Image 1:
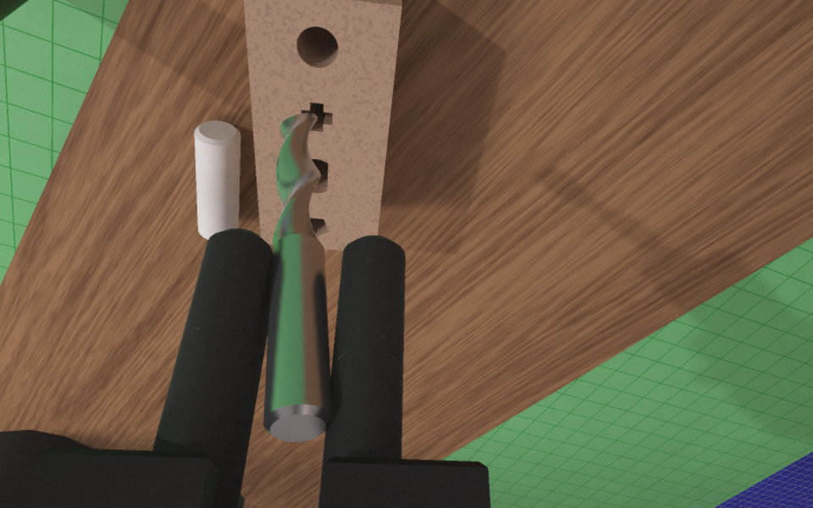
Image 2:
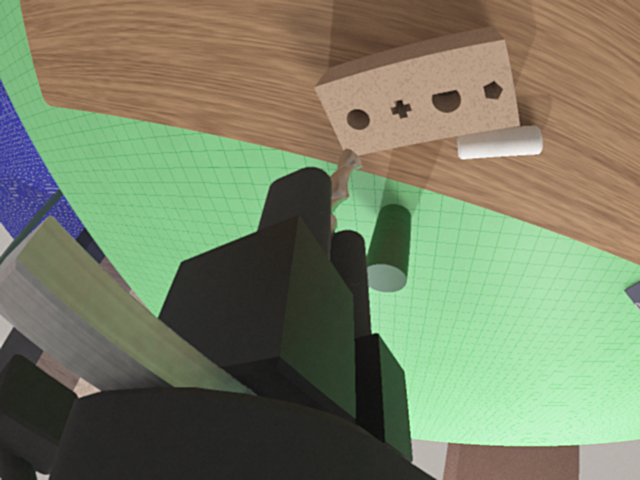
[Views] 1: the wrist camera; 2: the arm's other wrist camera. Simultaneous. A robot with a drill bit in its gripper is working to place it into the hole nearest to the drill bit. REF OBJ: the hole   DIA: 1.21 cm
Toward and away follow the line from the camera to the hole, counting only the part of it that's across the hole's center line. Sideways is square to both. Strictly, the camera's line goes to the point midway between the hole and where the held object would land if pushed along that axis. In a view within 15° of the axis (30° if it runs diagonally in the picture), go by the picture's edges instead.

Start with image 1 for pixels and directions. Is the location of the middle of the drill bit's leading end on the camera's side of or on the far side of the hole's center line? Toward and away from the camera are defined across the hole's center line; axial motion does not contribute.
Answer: Far side

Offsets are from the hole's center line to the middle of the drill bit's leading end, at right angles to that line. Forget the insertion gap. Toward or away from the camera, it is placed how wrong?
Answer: Too far away from the camera

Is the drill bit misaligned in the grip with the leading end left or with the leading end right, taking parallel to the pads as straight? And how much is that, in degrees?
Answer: Left, 8°
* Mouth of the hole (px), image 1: (317, 47)
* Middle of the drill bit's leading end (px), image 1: (298, 122)
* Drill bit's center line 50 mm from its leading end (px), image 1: (298, 265)
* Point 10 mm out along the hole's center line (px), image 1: (313, 61)
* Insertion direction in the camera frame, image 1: [0.00, -0.66, 0.75]
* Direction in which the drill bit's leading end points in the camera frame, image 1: [-0.13, -0.70, 0.70]
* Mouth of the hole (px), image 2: (358, 119)
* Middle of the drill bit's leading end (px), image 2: (353, 157)
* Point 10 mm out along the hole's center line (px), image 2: (354, 129)
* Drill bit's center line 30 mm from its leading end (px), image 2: (335, 193)
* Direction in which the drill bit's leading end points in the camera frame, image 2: [0.27, -0.60, 0.75]
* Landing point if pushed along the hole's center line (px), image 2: (366, 118)
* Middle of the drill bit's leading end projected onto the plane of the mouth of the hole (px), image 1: (316, 62)

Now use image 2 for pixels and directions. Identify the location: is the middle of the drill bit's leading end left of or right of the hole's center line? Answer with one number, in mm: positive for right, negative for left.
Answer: +3.7

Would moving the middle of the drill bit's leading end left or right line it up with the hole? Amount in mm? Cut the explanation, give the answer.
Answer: Left, 3.7 mm
